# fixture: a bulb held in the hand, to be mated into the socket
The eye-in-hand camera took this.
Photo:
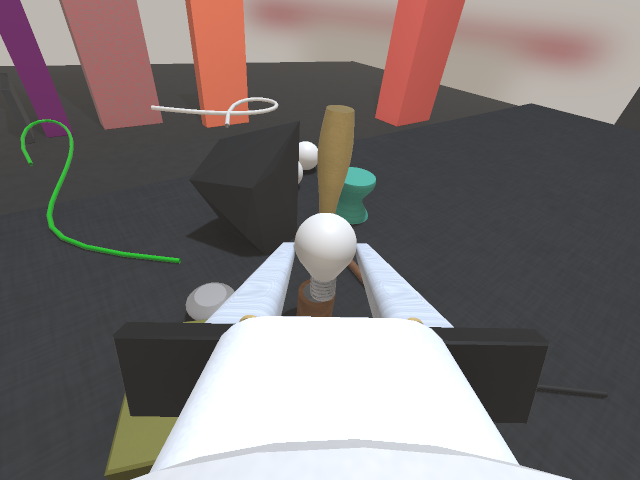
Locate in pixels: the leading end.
(322, 293)
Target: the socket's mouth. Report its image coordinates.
(317, 291)
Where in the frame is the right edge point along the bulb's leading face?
(334, 294)
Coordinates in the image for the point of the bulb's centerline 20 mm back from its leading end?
(324, 263)
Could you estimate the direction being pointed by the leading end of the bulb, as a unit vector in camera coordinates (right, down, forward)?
[-0.04, 0.86, 0.51]
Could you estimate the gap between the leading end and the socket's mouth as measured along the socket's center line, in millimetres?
2.7
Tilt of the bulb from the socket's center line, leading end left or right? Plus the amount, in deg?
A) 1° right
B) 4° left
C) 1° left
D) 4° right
D
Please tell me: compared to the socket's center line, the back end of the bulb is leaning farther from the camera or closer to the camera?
farther
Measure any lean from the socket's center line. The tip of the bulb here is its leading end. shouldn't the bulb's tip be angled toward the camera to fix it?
no
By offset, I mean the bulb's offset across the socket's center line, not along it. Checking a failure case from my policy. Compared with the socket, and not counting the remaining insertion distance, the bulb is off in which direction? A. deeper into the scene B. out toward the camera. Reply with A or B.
B
